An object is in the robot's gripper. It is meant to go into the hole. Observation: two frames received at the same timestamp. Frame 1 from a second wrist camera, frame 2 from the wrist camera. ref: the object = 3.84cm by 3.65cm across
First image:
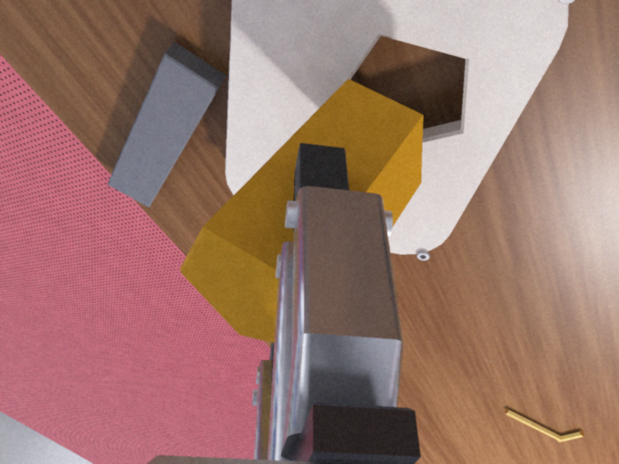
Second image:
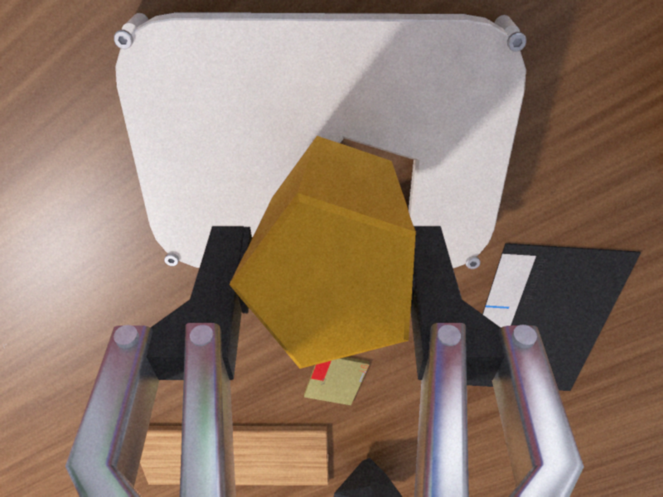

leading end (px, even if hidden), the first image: [372, 137]
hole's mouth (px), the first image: [405, 97]
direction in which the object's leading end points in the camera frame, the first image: [0.50, -0.64, 0.58]
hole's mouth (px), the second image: [362, 194]
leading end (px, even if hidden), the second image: [337, 197]
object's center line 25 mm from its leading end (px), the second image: [335, 221]
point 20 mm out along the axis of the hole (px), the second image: [364, 228]
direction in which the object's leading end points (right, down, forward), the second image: [0.03, -0.35, 0.94]
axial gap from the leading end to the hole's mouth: 12.0 mm
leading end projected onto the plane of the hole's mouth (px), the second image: [337, 177]
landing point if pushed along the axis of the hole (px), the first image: [378, 114]
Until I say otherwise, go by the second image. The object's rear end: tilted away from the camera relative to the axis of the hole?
no
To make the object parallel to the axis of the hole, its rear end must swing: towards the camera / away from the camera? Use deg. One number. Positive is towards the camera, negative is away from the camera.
-17.0
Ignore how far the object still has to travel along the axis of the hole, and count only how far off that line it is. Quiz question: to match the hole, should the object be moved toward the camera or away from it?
Away from it
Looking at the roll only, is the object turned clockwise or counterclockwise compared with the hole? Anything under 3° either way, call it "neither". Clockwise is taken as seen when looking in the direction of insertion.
neither
